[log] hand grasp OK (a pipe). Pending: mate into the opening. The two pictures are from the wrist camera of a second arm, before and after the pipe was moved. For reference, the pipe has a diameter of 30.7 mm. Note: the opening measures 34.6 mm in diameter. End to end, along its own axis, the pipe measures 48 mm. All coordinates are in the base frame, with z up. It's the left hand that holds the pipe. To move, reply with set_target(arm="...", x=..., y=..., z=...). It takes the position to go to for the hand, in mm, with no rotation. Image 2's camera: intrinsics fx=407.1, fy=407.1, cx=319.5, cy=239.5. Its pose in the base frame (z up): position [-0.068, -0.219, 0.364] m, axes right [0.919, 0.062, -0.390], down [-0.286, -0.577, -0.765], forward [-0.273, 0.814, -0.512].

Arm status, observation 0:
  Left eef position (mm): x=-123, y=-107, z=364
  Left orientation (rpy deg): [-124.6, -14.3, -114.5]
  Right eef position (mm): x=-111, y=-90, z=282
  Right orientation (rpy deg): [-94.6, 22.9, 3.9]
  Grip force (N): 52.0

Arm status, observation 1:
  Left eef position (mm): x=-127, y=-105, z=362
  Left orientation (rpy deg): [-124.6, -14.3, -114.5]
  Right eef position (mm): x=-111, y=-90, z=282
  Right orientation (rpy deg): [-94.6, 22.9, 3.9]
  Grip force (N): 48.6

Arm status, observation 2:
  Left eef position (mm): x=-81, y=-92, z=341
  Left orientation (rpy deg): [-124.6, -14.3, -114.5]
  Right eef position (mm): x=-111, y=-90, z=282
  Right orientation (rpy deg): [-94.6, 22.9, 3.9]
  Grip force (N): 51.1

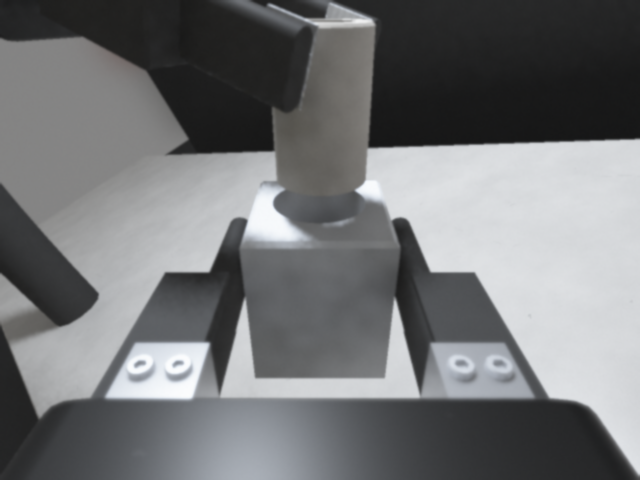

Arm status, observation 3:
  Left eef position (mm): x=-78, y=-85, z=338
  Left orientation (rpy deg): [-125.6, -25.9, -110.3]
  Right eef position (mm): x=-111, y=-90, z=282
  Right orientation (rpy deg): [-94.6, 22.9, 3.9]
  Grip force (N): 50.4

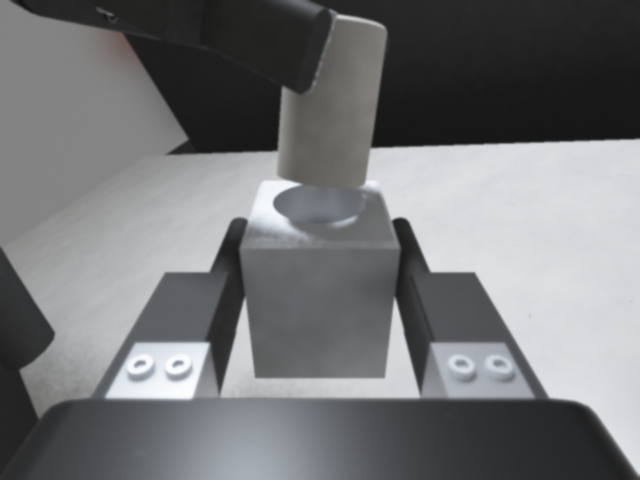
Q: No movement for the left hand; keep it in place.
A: set_target(arm="left", x=-78, y=-85, z=338)
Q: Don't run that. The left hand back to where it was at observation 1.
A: set_target(arm="left", x=-127, y=-105, z=362)
